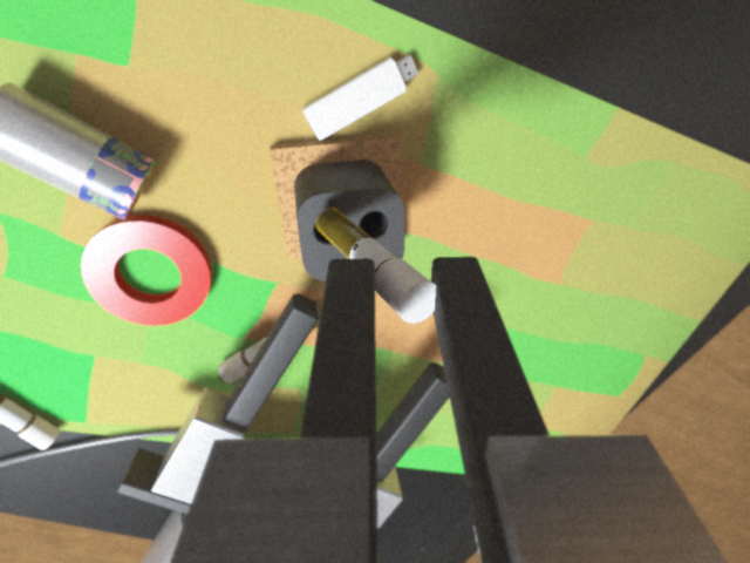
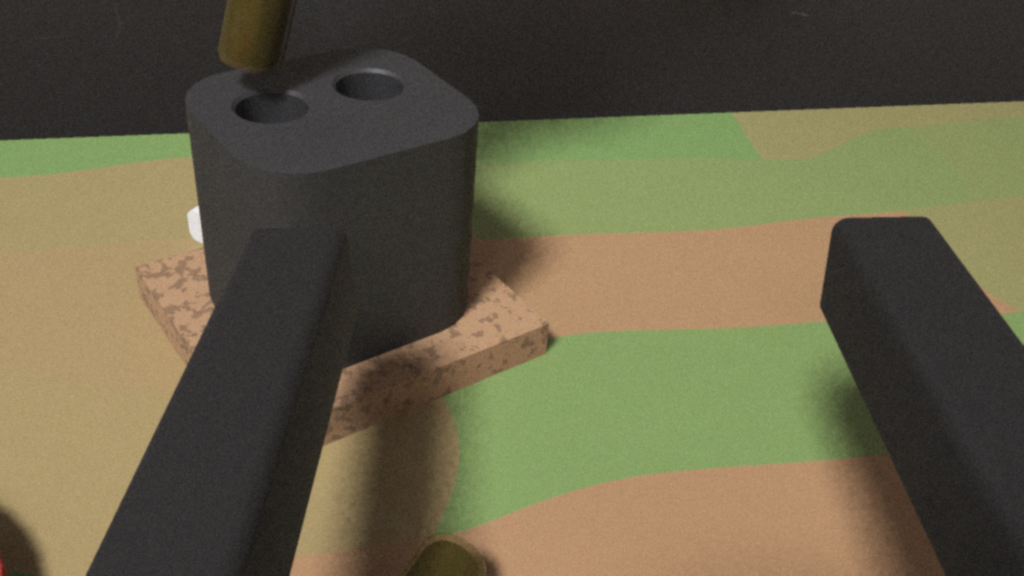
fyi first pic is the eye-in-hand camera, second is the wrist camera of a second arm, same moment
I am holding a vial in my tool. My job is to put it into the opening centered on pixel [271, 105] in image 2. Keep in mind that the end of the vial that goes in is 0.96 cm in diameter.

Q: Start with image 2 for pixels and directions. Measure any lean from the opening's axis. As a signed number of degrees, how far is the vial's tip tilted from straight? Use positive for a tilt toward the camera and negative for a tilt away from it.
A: +7°
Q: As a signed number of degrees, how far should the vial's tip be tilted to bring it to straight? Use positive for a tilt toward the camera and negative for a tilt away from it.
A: -7°
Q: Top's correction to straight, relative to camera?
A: 7° toward the camera.
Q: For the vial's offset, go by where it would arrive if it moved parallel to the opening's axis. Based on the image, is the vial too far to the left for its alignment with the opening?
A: Yes
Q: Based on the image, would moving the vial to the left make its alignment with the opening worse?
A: Yes
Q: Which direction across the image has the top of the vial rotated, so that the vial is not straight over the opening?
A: Right
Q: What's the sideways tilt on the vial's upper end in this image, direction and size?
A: Right, 16°
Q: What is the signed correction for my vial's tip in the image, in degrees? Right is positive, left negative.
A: 16°
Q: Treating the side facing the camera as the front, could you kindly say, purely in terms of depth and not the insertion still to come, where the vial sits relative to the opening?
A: Behind it
